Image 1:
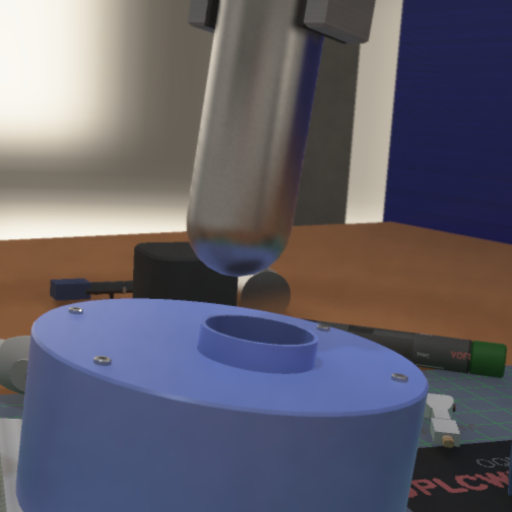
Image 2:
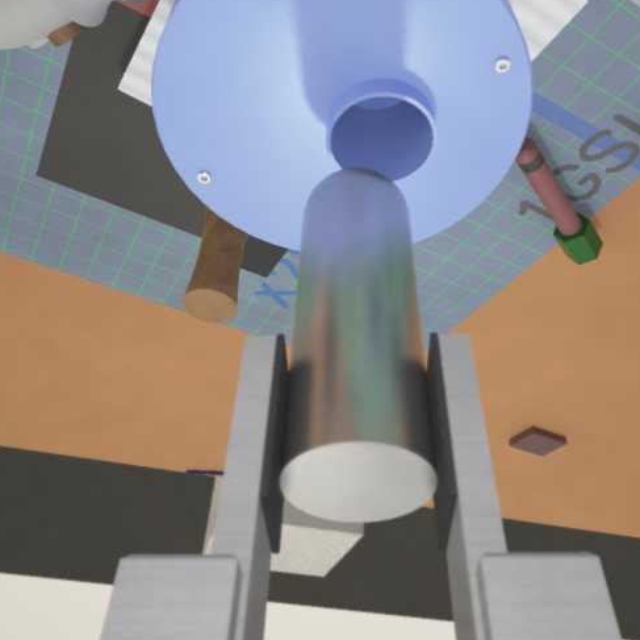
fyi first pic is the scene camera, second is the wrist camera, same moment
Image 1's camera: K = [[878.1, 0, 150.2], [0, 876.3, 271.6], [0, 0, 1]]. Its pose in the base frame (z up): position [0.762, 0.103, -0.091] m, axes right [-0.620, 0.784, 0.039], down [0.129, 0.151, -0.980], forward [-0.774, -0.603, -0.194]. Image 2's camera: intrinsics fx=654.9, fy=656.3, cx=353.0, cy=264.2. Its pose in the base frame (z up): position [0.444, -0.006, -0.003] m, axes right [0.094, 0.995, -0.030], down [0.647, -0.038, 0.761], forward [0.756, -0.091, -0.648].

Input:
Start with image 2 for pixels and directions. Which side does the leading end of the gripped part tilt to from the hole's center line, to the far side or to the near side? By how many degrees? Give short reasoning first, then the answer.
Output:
Leading end at (356, 190)
50 mm back along its center line: (357, 324)
If it were straight, that would be at (360, 332)
The difference has a component of 7.7 px to the near side
At about 2.84 px/mm, that's 7.7 / 2.84 = 2.7 mm
Its tail end leans asin(2.7 / 50) = 3° that way, so its leading end points to the far side
=> 3° to the far side

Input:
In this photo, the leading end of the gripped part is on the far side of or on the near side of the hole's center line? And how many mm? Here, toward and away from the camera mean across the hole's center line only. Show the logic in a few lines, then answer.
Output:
Image 2: leading end at (356, 190), hole at (381, 142)
Image 1: leading end at (230, 274), hole at (259, 329)
Let g be the gap along the axis, d the offset away from image 2's camera, and s the offset to the right in image 2
s ≈ -7.9 mm
In image 2 it looks 12.4 mm out along the axis: 0.58 g + 0.82 d + 0.03 s = 12.4
In image 1 it looks 13.3 mm out along the axis: 0.97 g - 0.19 d - 0.11 s = 13.3
Solving: g = 13.9 mm, d = 5.6 mm
=> 5.6 mm to the far side

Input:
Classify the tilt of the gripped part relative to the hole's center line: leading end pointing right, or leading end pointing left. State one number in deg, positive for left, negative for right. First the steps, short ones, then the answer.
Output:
Leading end at (356, 190)
50 mm back along its center line: (357, 324)
If it were straight, that would be at (360, 332)
The difference has a component of 2.8 px left
At about 4.5 px/mm, that's 2.8 / 4.5 = 0.6 mm
Its tail end leans asin(0.6 / 50) = 1° that way, so its leading end points right
=> -1

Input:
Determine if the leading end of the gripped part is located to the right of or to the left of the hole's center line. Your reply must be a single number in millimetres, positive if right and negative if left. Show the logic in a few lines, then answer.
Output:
Leading end at (356, 190), hole at (381, 142)
Gap along the axis ≈ 13.8 mm
Pushed straight in, it lands at (355, 160)
Its miss has a component of 27.4 px left
Scale that way ≈ 3.47 px/mm
Offset = 27.4 / 3.47 = 7.9 mm
=> -7.9

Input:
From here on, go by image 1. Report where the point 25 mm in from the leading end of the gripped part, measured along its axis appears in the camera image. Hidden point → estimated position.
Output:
(245, 181)

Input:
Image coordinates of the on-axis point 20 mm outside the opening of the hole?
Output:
(270, 256)

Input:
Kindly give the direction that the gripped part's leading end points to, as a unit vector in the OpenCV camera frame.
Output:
[-0.15, 0.98, 0.13]

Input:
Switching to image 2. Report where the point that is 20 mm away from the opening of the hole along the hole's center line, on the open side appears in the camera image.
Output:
(385, 186)

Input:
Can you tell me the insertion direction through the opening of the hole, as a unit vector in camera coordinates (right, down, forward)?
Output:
[-0.02, -0.71, 0.70]

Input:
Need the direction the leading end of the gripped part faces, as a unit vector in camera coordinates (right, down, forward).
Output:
[0.00, -0.68, 0.74]

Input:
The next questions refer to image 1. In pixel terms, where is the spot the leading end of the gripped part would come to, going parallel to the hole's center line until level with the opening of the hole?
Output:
(223, 324)
